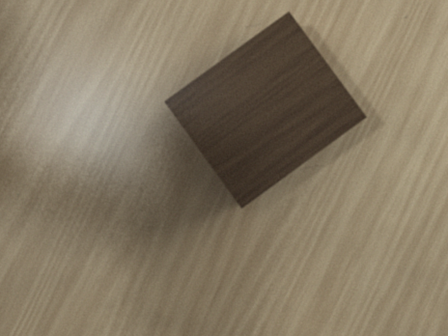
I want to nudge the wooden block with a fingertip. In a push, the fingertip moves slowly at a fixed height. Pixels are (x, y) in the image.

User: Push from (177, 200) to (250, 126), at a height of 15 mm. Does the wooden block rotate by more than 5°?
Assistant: No.
